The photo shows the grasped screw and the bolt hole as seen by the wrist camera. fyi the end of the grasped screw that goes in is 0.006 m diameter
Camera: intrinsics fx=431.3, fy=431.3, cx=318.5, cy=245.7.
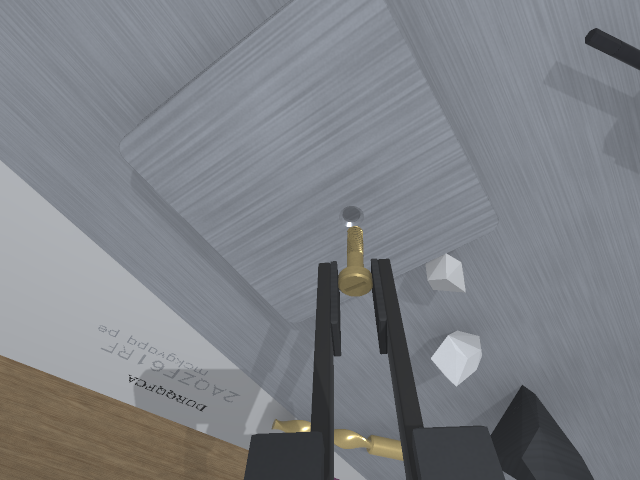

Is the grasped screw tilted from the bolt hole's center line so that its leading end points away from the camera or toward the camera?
toward
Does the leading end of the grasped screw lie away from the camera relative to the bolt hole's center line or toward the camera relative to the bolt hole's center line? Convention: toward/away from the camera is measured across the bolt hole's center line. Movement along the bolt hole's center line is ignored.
toward
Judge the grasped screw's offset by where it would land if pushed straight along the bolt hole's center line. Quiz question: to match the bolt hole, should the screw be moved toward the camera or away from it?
Away from it
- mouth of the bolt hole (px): (351, 216)
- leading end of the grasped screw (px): (355, 231)
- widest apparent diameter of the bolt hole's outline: 18 px
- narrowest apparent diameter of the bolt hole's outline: 15 px
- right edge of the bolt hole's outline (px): (360, 216)
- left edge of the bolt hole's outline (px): (342, 217)
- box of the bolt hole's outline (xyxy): [342, 209, 360, 224]
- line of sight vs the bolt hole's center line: 32 deg
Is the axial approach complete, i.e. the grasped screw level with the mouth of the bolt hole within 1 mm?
no
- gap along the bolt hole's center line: 12 mm
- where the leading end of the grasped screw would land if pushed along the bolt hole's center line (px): (354, 214)
